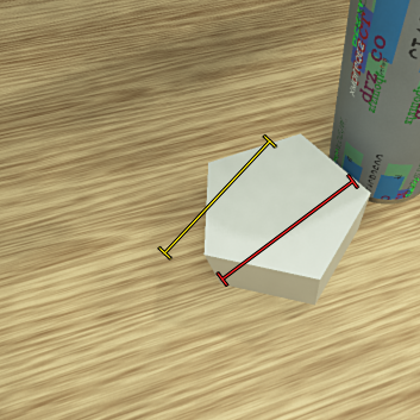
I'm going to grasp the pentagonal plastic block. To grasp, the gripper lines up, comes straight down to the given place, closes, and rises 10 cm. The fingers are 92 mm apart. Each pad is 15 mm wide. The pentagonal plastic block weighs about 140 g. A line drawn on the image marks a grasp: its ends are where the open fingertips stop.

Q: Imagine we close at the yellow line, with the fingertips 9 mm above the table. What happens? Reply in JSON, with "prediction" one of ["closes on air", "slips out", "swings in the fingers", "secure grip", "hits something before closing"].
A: {"prediction": "slips out"}
